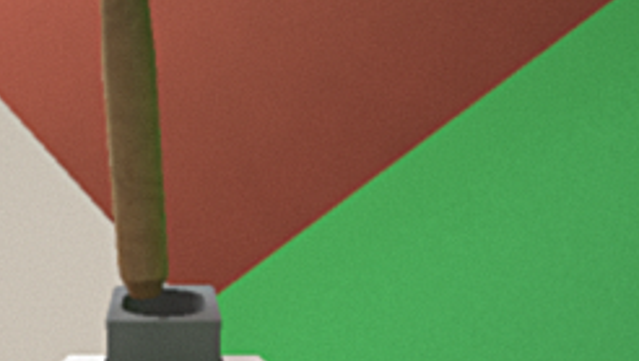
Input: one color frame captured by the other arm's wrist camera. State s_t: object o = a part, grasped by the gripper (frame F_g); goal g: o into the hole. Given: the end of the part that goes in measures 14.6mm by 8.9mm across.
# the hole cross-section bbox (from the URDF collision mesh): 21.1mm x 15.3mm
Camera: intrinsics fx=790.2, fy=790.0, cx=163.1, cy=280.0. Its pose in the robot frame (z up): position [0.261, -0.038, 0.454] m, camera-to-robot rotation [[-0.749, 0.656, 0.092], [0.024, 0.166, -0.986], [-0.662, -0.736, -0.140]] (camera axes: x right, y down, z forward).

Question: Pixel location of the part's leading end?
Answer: (144,293)
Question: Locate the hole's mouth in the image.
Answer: (163,301)
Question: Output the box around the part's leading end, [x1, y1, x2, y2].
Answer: [129, 287, 160, 299]
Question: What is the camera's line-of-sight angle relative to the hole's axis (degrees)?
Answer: 75.4
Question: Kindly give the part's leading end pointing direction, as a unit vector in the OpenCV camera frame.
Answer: [0.06, 0.97, 0.23]
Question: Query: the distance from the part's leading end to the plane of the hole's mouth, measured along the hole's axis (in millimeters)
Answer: 1.6
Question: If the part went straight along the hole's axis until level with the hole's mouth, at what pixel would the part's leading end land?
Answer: (144,301)
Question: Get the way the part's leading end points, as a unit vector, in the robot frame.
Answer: [0.61, -0.06, -0.79]
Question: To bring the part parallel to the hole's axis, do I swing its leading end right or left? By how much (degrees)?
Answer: 3.6° left
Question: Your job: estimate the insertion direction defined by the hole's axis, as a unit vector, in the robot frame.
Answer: [0.66, -0.06, -0.75]
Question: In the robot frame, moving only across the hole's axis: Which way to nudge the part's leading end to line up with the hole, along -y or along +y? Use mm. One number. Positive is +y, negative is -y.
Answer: +0.2
